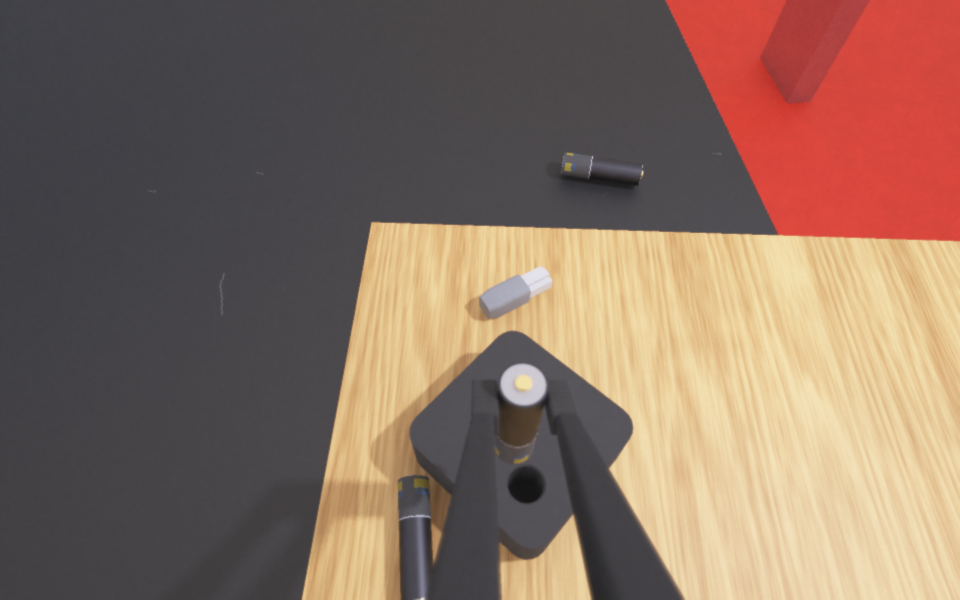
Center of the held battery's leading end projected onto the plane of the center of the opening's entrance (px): [508, 479]
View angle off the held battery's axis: 20°
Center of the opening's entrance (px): [526, 484]
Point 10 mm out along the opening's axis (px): [527, 477]
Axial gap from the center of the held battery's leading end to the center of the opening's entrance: 43.2 mm
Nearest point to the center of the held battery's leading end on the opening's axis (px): [534, 451]
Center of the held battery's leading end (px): [513, 445]
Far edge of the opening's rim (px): [529, 466]
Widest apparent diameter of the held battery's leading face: 40 px
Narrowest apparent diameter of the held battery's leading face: 38 px
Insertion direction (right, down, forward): [0.00, 0.54, 0.84]
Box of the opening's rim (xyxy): [507, 465, 544, 502]
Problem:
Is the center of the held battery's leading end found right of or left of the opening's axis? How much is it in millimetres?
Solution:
Left, 7.7 mm
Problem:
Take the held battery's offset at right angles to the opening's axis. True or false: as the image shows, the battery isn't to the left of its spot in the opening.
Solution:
False
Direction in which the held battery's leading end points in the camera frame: [-0.01, 0.56, 0.83]
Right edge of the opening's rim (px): [544, 488]
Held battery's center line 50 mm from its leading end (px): [523, 384]
